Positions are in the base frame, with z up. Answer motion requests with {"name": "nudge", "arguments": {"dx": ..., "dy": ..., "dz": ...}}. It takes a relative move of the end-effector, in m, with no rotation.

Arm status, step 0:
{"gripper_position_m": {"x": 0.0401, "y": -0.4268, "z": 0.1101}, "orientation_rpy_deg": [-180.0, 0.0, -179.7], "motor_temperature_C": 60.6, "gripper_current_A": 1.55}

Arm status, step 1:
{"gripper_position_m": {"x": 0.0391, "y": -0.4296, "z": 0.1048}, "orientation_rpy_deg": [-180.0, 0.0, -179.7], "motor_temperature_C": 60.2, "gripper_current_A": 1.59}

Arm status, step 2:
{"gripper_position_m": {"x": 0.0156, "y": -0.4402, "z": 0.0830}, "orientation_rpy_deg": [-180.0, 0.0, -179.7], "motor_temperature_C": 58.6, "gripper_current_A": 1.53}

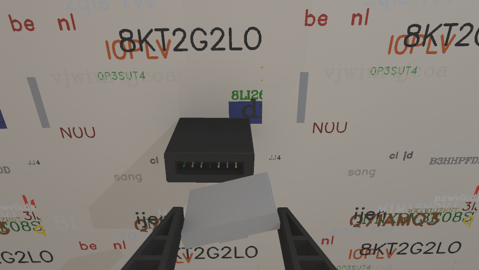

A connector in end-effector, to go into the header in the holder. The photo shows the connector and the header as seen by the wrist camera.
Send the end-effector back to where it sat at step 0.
{"name": "nudge", "arguments": {"dx": 0.0245, "dy": 0.0134, "dz": 0.0271}}

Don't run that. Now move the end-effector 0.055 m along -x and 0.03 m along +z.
{"name": "nudge", "arguments": {"dx": -0.0550, "dy": 0.0000, "dz": 0.0300}}

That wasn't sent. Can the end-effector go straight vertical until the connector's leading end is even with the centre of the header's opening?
{"name": "nudge", "arguments": {"dx": 0.0000, "dy": 0.0000, "dz": -0.0215}}
